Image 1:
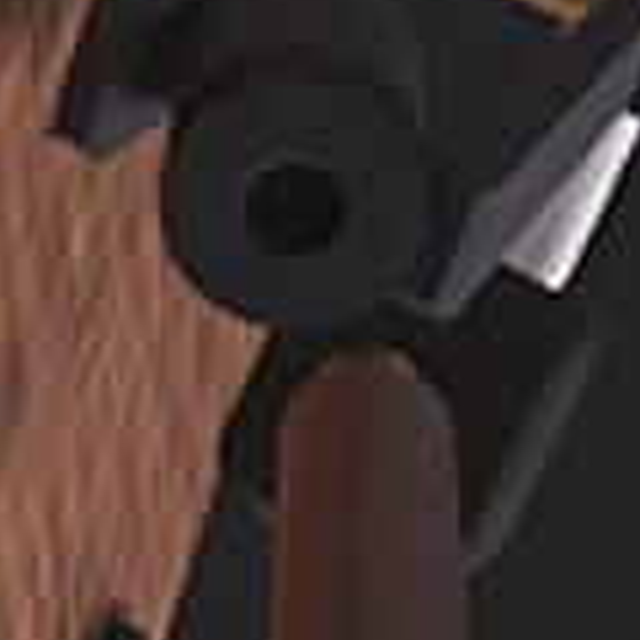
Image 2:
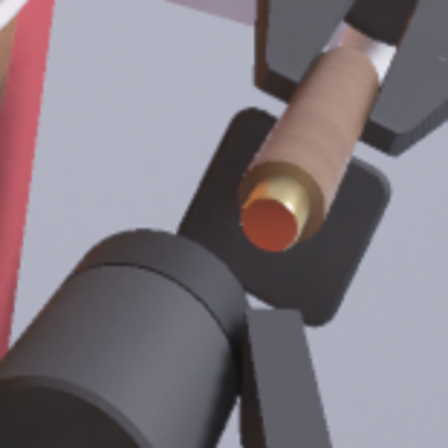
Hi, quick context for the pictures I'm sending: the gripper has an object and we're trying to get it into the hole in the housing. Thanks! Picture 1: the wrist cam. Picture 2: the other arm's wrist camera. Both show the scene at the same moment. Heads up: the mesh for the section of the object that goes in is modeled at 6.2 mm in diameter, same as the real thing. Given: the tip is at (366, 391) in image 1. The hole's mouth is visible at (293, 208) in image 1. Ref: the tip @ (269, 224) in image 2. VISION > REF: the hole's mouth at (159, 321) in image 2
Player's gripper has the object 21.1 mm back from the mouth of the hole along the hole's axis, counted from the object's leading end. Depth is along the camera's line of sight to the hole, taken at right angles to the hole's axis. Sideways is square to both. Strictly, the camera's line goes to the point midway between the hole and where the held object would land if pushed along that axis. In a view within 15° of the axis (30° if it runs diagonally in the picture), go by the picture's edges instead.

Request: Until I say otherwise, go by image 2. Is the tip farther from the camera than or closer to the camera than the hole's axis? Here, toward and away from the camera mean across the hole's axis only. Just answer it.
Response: closer
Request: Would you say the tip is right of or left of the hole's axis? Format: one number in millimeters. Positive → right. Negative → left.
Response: 4.4
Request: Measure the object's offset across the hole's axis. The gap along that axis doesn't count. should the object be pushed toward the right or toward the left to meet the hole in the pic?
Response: toward the left
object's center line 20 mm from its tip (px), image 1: (368, 575)
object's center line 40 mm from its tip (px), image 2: (337, 94)
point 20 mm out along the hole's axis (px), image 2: (219, 223)
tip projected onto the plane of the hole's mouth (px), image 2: (215, 329)
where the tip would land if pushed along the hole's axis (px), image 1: (365, 239)
